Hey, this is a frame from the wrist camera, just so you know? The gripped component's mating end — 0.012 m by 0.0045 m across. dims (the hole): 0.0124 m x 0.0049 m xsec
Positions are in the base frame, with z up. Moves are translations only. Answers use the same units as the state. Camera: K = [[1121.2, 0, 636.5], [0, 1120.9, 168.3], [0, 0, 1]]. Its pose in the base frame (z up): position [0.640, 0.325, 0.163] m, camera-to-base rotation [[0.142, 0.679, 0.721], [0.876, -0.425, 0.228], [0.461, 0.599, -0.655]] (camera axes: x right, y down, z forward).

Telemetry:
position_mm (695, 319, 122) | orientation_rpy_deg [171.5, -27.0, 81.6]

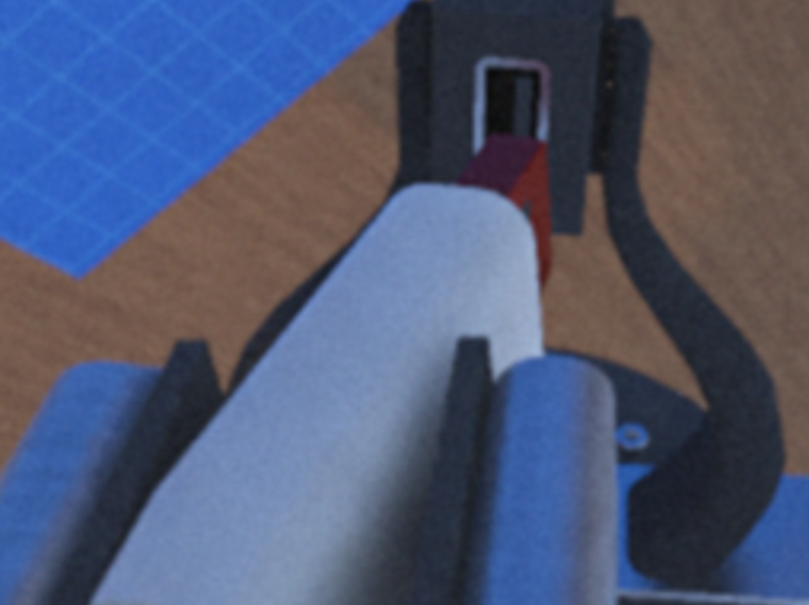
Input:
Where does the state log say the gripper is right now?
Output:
(695, 319, 122)

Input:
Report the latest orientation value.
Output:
[171.5, -27.0, 81.6]
